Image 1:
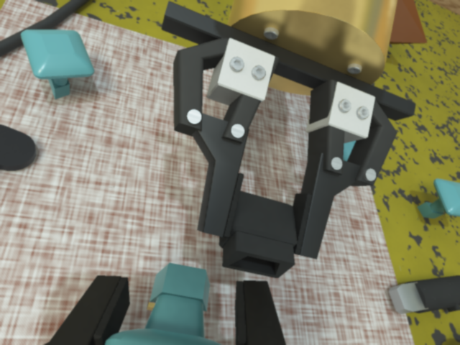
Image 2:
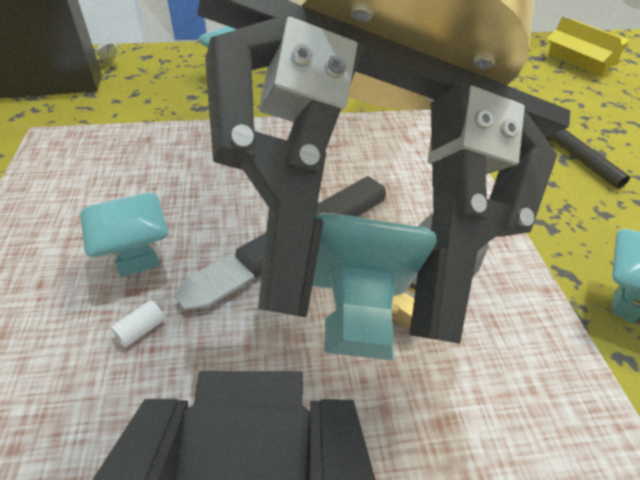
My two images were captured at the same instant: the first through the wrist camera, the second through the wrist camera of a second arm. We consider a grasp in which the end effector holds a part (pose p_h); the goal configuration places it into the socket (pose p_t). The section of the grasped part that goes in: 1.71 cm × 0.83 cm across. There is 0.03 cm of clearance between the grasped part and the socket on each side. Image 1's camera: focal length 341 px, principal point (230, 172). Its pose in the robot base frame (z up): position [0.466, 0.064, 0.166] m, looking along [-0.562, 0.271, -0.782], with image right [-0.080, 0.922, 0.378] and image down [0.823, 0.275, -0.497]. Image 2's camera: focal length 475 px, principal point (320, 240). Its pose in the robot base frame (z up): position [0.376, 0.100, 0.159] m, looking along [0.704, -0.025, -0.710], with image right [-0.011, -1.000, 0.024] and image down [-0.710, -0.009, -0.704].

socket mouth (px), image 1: (258, 265)
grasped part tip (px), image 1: (185, 271)
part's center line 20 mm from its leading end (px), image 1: (173, 342)
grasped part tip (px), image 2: (363, 350)
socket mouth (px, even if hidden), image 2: (253, 382)
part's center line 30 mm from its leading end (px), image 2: (362, 244)
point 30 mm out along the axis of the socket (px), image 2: (262, 267)
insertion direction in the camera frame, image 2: [0.01, 0.80, -0.60]
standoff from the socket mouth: 0.75 cm
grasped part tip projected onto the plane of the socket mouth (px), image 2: (365, 382)
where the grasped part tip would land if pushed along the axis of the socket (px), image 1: (188, 249)
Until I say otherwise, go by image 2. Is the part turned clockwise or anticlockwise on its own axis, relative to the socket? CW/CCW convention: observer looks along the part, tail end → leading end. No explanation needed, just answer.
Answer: anticlockwise
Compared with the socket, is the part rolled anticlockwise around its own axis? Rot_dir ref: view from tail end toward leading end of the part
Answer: yes
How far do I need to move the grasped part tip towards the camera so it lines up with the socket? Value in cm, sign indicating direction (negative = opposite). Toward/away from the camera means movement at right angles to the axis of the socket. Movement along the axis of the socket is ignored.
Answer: 0.01
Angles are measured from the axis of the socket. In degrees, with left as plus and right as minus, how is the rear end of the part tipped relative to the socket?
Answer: -3°
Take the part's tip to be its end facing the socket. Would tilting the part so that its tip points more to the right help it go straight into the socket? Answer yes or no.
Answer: yes
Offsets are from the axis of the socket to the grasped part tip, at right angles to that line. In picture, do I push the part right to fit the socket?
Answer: No
